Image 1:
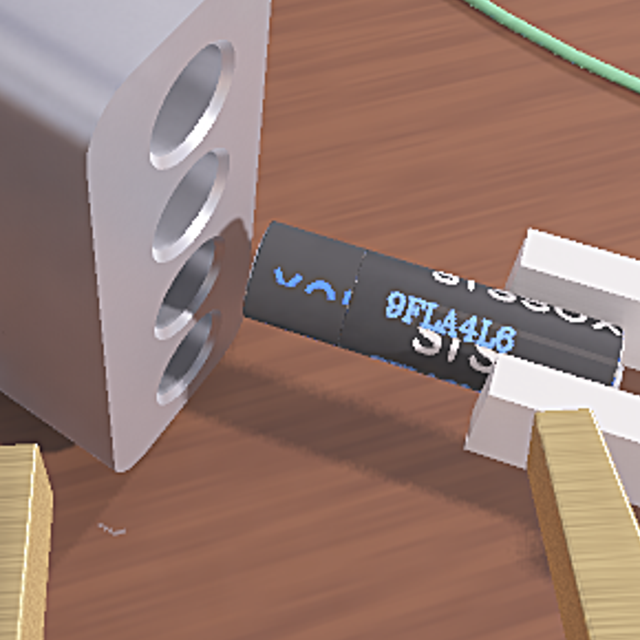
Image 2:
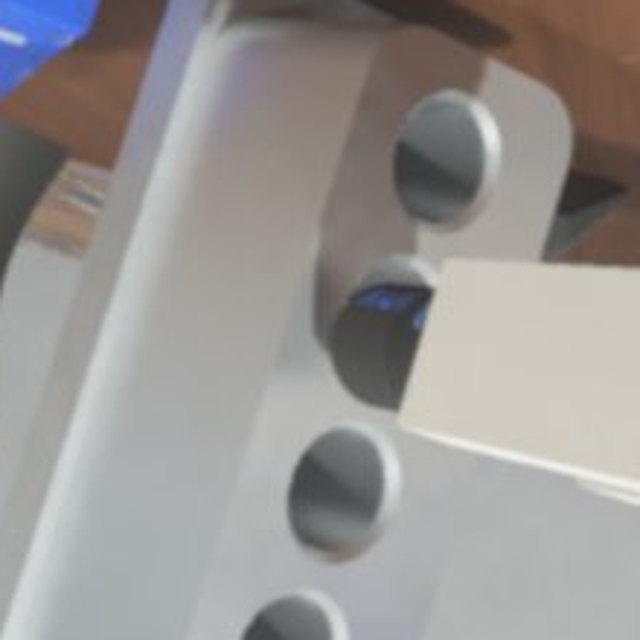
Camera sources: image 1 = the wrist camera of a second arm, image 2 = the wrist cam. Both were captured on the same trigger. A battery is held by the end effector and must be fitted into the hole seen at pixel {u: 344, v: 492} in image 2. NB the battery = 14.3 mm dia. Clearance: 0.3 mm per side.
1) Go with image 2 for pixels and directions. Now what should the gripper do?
Tilt the battery's rear end 16° further from the camera, pivoting on its tip. Shift the battery 17.6 mm toward the bottom of the picture and 6.3 mm further from the camera. Then push it straight in.
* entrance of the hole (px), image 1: (192, 205)
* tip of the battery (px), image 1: (257, 268)
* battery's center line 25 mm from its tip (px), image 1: (428, 321)
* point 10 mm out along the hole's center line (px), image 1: (255, 243)
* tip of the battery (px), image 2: (385, 345)
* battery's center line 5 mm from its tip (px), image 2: (405, 348)
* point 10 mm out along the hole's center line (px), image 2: (400, 512)
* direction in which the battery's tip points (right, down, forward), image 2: [-0.32, 0.00, 0.95]
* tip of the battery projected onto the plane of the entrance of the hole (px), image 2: (348, 335)
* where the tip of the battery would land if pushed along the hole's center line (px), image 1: (218, 244)
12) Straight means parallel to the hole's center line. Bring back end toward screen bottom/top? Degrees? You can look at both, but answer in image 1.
Toward screen bottom, 14°
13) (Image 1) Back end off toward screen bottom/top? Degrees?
Toward screen top, 14°
